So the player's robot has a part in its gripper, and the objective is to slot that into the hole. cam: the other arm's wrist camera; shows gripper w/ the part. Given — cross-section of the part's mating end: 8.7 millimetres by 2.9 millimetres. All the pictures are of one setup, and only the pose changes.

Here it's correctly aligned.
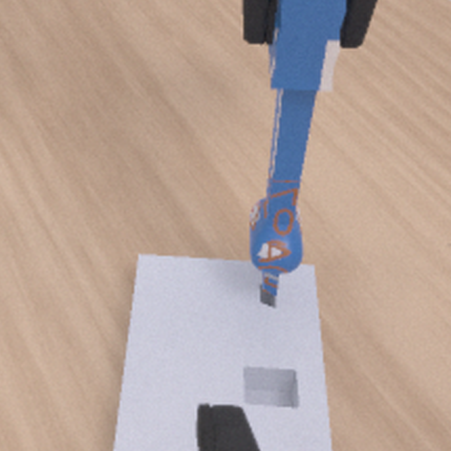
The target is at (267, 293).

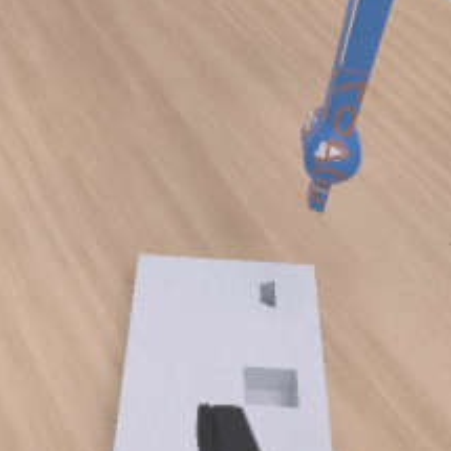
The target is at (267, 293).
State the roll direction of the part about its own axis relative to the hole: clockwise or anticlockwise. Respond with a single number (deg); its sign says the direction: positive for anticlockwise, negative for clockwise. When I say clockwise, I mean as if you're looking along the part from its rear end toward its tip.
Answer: -2
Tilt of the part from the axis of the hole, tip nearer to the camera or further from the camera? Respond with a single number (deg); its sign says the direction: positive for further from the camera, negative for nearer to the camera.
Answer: -7
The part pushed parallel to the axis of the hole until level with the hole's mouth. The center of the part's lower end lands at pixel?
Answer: (298, 297)

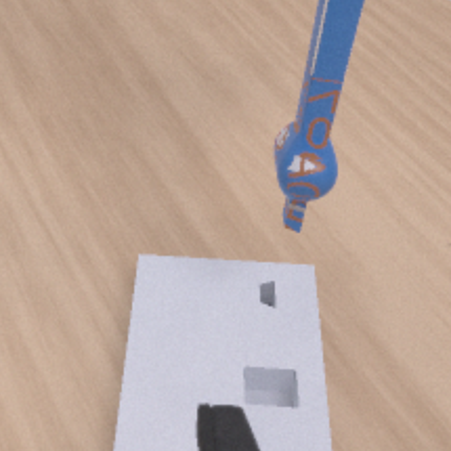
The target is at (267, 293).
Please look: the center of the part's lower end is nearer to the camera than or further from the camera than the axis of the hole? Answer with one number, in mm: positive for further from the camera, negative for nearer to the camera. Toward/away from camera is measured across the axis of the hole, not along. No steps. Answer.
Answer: -11
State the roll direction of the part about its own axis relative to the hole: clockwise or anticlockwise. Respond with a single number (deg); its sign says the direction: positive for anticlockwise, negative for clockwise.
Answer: 0
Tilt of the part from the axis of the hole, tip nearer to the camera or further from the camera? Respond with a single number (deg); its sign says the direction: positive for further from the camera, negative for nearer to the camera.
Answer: -11
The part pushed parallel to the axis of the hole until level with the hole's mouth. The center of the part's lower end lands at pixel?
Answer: (274, 327)
